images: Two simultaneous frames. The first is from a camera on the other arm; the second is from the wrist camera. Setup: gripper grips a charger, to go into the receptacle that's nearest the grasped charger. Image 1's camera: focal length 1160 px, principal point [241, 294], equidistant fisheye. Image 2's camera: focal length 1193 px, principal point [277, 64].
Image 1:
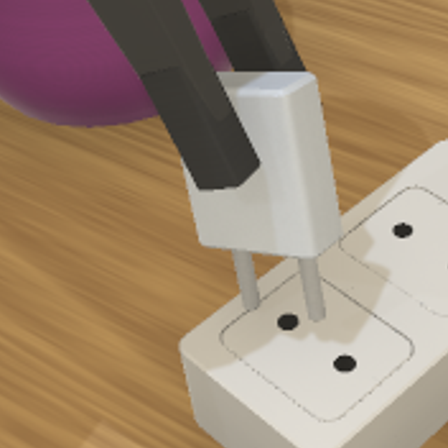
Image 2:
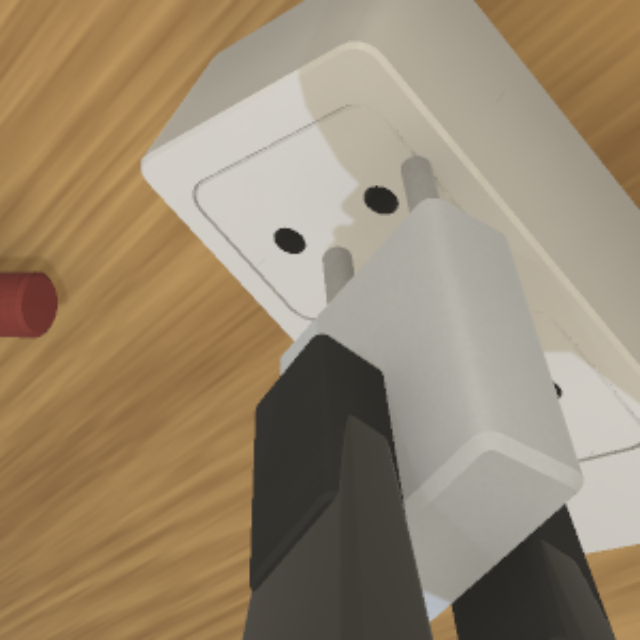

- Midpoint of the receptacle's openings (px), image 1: [316, 342]
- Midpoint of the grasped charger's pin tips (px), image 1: [284, 312]
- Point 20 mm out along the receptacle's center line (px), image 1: [311, 285]
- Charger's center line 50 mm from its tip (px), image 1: [245, 114]
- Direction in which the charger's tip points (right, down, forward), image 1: [0.19, 0.88, 0.43]
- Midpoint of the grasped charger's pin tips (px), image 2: [375, 212]
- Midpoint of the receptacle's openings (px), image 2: [333, 221]
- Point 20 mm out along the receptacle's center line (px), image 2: [289, 314]
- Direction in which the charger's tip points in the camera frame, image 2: [-0.03, -0.50, 0.86]
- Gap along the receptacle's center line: 3 mm
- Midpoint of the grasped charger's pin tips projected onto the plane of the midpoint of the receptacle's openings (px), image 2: [381, 197]
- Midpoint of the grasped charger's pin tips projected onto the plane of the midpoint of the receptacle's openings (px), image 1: [285, 321]
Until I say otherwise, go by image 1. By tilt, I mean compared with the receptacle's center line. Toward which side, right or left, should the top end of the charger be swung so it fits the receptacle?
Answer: right
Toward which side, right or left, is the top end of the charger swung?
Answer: left
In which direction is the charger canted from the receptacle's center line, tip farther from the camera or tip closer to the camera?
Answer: Closer
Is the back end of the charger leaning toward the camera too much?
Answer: No
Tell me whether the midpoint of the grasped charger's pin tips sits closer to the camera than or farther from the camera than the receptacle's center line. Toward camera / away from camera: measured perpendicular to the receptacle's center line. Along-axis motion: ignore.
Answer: Farther
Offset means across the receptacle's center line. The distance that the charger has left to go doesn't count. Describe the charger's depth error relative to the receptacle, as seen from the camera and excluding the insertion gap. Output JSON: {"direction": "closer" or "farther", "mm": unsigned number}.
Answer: {"direction": "farther", "mm": 7}
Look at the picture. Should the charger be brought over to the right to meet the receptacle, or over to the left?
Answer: right
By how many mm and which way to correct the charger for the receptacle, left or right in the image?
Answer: 7 mm right
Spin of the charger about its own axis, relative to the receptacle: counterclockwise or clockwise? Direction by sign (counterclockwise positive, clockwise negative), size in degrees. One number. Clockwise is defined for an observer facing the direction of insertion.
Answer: 14
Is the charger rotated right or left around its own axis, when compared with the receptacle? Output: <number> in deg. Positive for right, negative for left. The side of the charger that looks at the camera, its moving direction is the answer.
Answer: 14
